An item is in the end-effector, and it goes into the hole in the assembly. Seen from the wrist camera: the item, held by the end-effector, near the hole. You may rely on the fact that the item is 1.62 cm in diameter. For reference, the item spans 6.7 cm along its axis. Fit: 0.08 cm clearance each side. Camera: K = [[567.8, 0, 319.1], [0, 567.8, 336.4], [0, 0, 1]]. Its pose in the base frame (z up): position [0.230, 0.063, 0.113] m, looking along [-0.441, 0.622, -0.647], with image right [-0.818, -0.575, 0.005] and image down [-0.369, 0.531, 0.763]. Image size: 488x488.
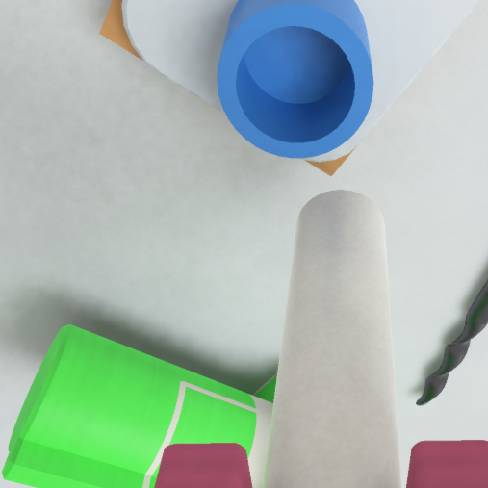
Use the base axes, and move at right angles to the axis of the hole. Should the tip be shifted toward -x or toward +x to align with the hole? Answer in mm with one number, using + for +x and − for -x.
20.9

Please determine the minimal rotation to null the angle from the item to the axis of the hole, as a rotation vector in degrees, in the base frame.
[-2, -5, 0]

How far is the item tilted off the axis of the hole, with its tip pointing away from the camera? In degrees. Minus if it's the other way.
5

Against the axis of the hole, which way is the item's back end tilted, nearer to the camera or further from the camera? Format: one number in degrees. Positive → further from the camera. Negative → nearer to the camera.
-5

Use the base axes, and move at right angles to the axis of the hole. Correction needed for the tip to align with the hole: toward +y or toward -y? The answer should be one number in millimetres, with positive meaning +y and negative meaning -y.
-16.8

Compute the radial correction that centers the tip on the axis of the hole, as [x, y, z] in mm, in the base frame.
[20.9, -16.8, 0.0]

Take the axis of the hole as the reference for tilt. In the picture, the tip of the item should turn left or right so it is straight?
left

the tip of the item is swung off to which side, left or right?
right

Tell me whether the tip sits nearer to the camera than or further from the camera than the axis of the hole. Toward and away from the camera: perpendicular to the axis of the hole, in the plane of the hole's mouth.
further

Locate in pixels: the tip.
[340, 228]

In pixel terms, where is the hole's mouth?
[295, 89]

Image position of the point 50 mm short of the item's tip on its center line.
[333, 464]

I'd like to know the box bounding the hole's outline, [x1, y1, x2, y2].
[236, 26, 355, 143]

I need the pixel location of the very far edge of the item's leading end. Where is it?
[339, 264]

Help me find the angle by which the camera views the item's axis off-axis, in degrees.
34 degrees

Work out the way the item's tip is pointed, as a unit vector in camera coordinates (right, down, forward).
[0.04, -0.71, 0.71]

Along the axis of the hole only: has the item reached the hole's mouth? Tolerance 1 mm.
yes

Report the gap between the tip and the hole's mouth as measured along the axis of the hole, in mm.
0.9 mm

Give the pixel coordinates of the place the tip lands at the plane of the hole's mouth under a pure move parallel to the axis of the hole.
[340, 225]

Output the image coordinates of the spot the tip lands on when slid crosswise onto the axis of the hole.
[295, 92]
